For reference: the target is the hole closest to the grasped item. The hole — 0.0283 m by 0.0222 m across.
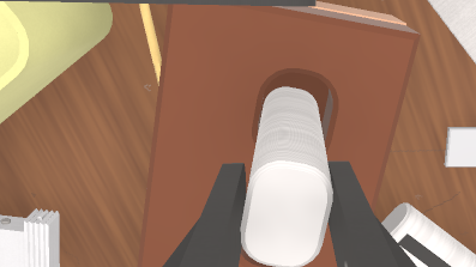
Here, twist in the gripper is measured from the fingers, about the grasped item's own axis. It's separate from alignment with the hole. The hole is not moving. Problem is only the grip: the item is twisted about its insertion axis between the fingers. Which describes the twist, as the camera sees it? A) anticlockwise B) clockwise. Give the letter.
B

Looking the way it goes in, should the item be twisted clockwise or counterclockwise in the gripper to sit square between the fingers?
It should be twisted counterclockwise in the gripper.

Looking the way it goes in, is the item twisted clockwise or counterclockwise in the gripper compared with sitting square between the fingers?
It's twisted clockwise in the gripper.

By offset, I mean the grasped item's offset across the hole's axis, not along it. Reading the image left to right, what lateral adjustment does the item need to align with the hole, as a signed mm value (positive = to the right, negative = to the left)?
+2 mm

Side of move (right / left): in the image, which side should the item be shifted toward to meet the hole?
Right
